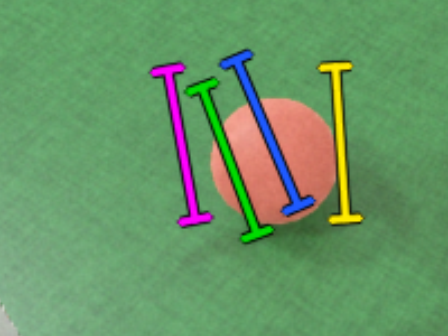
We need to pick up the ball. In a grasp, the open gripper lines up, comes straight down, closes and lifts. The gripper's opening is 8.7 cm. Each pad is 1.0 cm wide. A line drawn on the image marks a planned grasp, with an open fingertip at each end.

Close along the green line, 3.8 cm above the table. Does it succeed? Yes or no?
No
